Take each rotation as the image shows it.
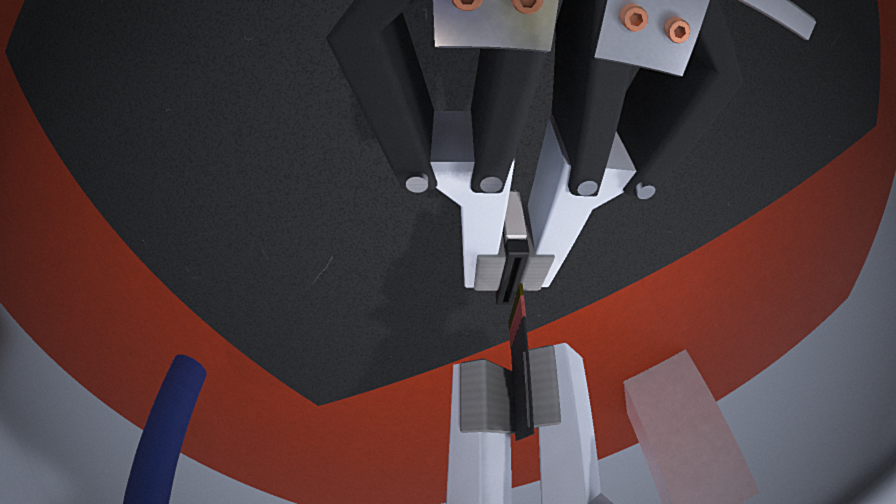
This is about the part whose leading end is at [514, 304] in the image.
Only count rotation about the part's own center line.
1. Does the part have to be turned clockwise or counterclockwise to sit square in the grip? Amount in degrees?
32° counterclockwise
